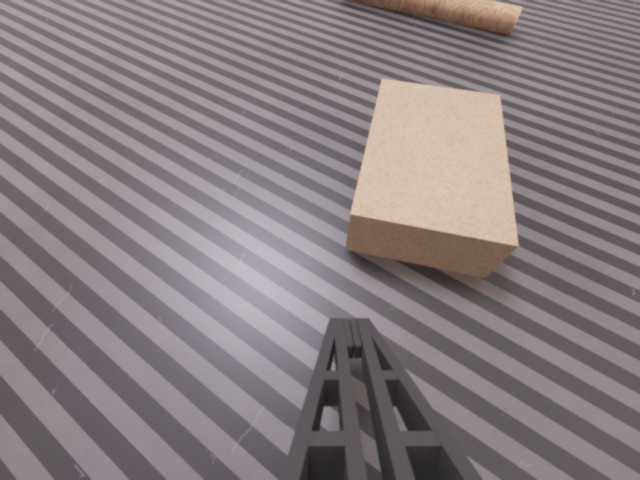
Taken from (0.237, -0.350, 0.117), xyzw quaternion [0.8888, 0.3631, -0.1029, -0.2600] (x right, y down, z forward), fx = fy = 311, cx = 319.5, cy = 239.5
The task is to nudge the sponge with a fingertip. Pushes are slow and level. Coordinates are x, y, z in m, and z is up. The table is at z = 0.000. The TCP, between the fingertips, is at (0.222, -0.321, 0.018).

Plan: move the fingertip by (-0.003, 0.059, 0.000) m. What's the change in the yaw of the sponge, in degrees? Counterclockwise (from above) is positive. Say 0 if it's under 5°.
10

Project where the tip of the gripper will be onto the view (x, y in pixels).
(441, 216)

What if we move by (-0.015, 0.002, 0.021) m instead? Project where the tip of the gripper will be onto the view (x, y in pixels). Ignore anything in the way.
(320, 260)
